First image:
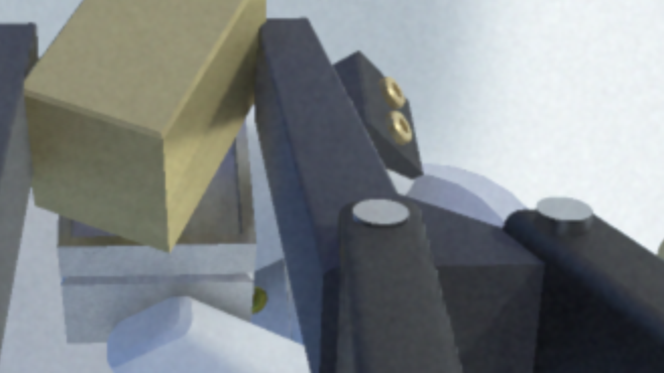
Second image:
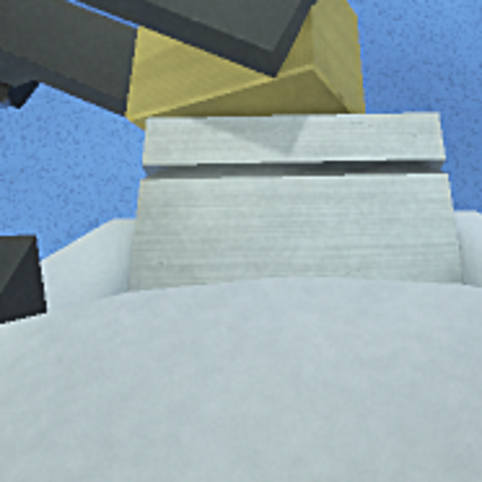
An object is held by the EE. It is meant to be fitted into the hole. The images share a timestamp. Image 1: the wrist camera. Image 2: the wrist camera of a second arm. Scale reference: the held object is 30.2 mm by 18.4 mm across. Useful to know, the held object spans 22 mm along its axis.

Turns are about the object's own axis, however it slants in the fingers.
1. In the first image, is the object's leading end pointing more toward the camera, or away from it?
Away
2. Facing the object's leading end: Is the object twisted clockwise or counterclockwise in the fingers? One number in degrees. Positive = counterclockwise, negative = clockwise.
+26
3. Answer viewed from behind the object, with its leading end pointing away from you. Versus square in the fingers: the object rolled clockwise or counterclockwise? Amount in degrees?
26° clockwise
